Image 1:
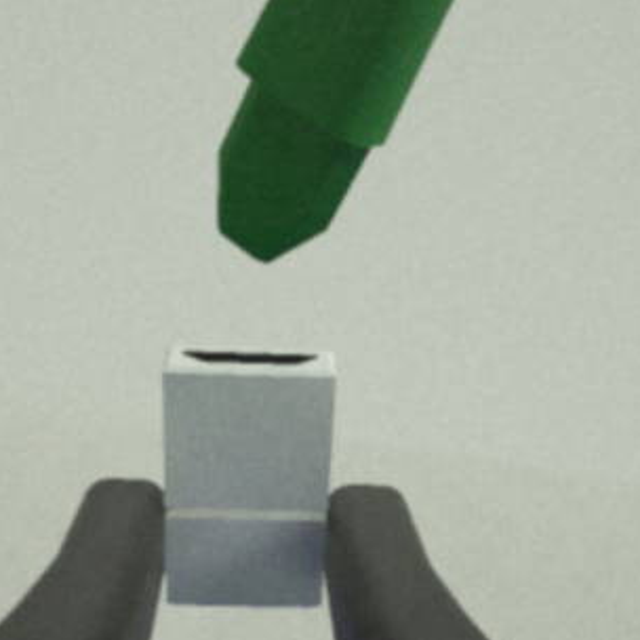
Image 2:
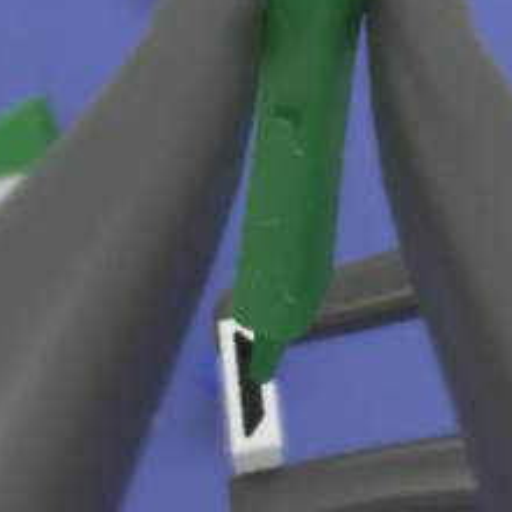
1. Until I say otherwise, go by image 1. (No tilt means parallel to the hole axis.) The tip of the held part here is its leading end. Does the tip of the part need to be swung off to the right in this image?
Yes.
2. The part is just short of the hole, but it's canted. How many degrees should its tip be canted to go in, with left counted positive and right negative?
-24°
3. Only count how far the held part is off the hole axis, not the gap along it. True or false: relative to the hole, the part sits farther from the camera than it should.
False
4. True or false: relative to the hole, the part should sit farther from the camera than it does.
True
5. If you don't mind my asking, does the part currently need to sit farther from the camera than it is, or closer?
farther
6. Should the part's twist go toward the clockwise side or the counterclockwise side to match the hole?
counterclockwise
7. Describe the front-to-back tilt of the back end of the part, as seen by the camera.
Leaning toward the camera
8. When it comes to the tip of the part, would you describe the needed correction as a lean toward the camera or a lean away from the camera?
Toward
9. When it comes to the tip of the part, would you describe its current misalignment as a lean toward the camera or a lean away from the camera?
Away
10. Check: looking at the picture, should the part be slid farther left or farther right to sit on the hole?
Farther right
